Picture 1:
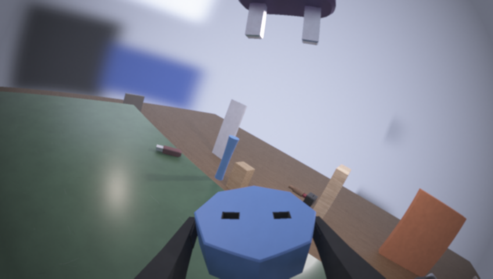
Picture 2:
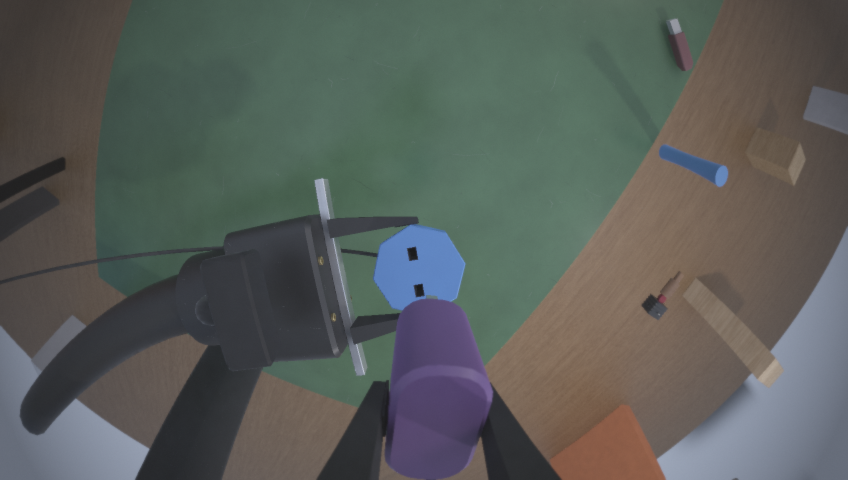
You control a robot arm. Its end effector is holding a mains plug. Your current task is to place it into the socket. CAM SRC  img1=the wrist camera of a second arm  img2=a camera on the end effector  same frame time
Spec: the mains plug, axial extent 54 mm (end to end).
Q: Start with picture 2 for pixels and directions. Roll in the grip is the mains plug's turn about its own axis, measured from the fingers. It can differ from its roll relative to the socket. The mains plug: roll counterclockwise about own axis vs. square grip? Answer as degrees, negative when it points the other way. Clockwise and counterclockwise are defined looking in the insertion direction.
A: -6
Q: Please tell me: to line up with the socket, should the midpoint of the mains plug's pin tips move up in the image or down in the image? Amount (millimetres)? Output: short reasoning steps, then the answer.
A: Tip at [426, 329], socket at [415, 272]
Gap along the axis ≈ 71.4 mm
Pushed straight in, it lands at [426, 284]
Its miss has a component of 12.2 px down in the image
Scale that way ≈ 1.68 px/mm
Offset = 12.2 / 1.68 = 7.3 mm
So: Up, 7.3 mm
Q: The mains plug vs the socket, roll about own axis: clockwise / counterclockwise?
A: Clockwise
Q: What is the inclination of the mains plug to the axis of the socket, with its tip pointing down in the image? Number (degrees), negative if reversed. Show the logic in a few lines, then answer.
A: Tip at [426, 329]
50 mm back along its center line: [434, 423]
If it were straight, that would be at [425, 404]
The difference has a component of 20.2 px down in the image
At about 3.24 px/mm, that's 20.2 / 3.24 = 6.2 mm
Its back end leans asin(6.2 / 50) = 7° that way, so its tip points up in the image
So: -7
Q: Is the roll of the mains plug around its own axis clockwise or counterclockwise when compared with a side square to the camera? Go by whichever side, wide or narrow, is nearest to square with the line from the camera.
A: Clockwise
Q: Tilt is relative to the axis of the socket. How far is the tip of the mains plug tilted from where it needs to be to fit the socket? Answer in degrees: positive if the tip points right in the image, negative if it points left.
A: -3°
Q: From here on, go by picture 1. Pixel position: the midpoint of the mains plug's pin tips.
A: [281, 39]
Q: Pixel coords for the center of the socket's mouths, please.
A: [256, 215]
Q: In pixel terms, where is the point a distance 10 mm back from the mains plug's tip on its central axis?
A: [284, 17]
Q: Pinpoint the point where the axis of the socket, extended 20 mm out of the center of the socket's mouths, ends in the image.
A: [258, 173]
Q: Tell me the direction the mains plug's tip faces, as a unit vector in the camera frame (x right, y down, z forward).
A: [-0.14, 0.97, 0.21]
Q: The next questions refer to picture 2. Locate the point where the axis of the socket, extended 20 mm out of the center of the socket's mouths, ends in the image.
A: [414, 280]
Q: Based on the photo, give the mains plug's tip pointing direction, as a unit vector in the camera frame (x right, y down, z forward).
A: [-0.03, -0.22, 0.97]
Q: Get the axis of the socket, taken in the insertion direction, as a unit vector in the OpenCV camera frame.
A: [0.01, -0.10, 0.99]
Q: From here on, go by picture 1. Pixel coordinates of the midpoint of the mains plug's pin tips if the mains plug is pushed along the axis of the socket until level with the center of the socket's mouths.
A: [274, 208]
